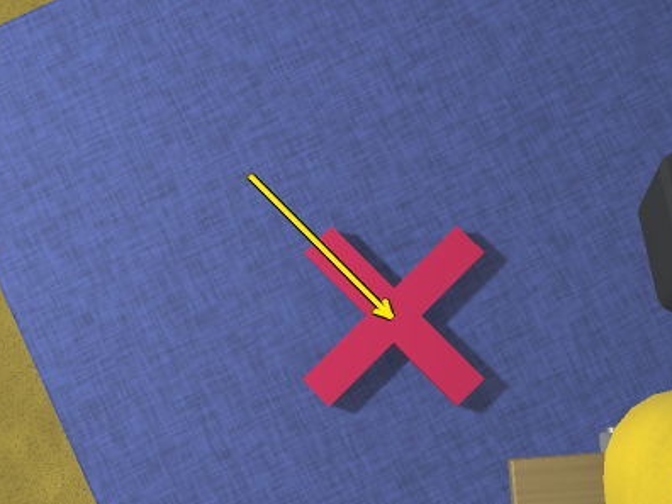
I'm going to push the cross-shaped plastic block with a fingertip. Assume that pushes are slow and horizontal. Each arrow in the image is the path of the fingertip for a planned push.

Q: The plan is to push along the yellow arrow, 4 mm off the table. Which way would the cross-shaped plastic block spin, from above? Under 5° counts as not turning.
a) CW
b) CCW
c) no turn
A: c
